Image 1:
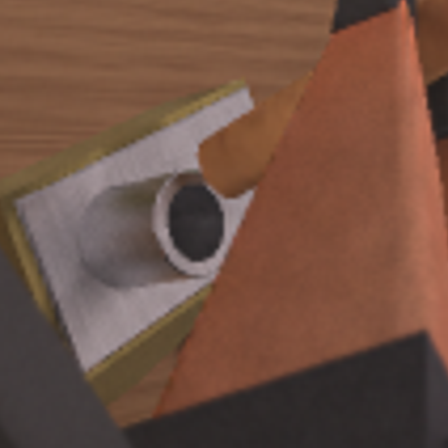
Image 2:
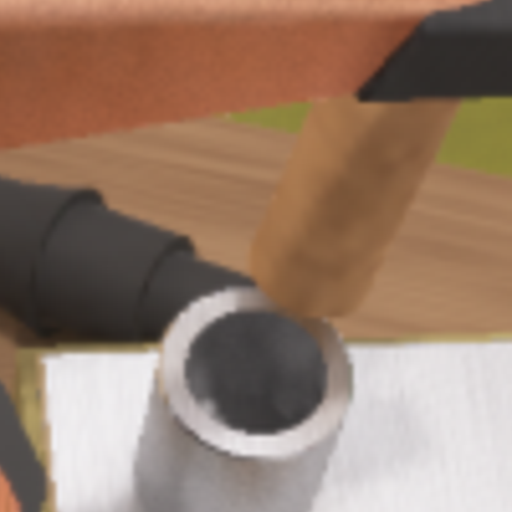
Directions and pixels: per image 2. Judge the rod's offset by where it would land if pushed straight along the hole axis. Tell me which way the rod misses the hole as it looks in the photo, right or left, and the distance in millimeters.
Right, 2.0 millimeters
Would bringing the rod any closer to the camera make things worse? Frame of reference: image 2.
No
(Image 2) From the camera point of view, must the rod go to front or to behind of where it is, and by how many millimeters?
To front, 8.9 mm
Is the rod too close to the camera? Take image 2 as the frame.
No.
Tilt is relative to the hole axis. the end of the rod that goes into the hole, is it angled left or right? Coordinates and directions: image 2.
left
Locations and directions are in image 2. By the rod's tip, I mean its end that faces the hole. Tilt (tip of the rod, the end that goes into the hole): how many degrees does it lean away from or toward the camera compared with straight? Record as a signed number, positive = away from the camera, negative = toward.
-16°
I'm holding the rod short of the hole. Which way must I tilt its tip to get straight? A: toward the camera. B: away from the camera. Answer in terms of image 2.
B
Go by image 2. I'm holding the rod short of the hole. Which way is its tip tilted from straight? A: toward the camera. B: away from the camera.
A
